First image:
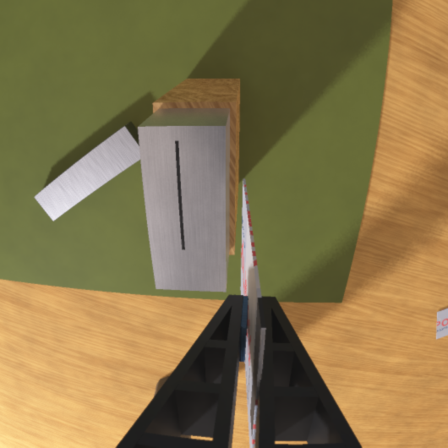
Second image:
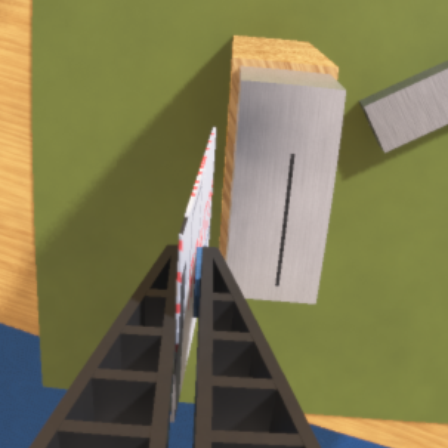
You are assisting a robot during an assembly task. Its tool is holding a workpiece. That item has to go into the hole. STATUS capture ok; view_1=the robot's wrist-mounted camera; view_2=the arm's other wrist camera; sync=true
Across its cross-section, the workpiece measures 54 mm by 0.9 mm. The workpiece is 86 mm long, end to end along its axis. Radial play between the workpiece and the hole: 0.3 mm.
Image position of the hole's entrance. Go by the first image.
[180, 199]
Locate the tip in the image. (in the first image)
[242, 238]
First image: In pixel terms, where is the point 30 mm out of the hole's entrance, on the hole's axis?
[167, 232]
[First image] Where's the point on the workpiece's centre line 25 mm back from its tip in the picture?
[245, 270]
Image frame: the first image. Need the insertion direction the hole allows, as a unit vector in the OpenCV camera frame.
[0.03, -0.47, 0.88]
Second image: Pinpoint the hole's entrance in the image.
[284, 222]
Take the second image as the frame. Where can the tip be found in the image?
[210, 200]
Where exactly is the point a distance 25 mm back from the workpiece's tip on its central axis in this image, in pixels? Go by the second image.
[202, 230]
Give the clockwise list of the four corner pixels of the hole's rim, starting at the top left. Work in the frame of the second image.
[290, 155], [294, 156], [279, 284], [275, 284]
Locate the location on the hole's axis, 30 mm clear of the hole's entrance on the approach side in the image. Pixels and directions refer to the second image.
[290, 255]
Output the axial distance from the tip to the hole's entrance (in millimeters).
13.6
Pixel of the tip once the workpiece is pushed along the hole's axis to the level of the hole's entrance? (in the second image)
[211, 188]
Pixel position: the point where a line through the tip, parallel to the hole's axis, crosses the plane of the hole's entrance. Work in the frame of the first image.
[243, 222]
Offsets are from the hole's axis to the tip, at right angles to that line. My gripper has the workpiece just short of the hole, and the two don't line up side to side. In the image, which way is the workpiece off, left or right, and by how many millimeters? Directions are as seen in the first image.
Right, 30.4 mm
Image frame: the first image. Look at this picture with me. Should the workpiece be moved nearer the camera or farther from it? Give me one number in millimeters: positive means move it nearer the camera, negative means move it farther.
+5.8 mm
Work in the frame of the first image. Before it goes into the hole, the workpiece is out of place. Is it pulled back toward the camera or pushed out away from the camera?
Pushed out
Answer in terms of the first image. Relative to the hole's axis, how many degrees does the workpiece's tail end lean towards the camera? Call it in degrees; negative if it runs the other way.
+3
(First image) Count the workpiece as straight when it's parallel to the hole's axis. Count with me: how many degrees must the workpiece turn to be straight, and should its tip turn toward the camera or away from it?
3 degrees, toward the camera.
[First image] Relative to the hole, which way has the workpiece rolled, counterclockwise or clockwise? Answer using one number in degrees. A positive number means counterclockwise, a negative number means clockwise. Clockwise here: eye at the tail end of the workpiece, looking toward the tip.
0
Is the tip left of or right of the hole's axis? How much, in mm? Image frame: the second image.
27.0 mm left
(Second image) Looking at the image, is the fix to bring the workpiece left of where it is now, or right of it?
The fix is to bring it right.
